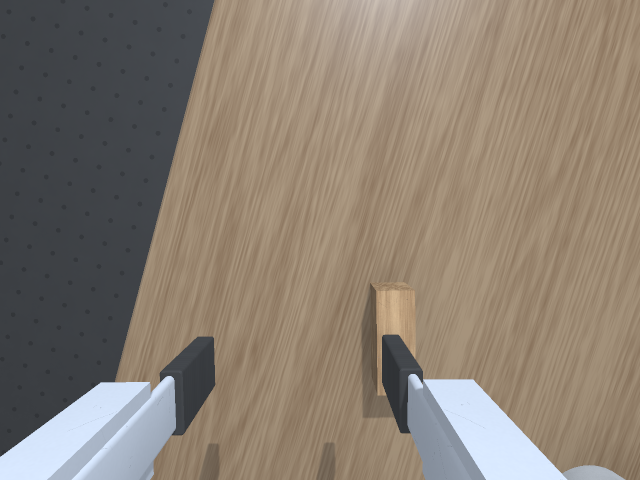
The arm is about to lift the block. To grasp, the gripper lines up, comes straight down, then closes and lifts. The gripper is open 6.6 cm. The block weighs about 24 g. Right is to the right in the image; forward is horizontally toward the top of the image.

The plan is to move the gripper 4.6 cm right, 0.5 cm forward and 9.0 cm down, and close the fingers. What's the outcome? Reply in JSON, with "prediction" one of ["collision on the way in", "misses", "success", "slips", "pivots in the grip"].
{"prediction": "success"}

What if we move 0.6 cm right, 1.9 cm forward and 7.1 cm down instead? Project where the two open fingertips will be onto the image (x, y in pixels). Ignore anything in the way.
[260, 282] and [372, 281]

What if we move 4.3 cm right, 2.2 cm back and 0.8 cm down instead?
[323, 404] and [480, 403]

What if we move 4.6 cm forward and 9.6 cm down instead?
[257, 234] and [358, 233]

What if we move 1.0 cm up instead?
[206, 372] and [386, 370]

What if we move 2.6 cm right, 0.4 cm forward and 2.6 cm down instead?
[286, 331] and [428, 330]

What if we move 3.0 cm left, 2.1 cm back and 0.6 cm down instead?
[149, 404] and [307, 403]

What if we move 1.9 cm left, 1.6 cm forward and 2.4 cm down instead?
[189, 307] and [332, 306]
